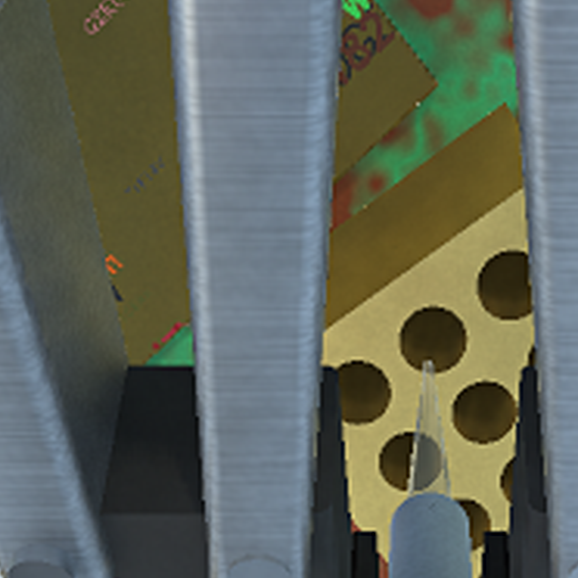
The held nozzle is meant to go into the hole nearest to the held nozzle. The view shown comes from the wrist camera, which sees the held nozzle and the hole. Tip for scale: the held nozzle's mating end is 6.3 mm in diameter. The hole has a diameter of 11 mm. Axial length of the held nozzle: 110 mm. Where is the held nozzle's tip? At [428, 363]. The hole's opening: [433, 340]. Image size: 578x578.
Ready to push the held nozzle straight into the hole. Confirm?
No. Swing the held nozzle's back end 3 degrees to the right, pivoting on its leading end. Then guide it straight in.
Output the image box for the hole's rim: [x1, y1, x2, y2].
[398, 306, 467, 373]
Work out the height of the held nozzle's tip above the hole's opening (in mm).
12.4 mm
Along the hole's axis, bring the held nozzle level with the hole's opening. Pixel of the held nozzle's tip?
[424, 336]
